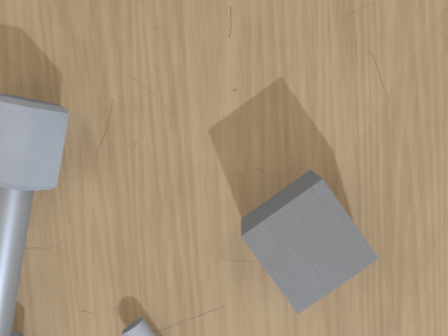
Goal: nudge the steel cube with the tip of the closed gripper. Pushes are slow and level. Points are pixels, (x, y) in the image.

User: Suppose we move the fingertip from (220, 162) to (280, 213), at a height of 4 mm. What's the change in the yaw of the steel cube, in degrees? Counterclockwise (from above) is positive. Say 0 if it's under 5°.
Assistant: 0
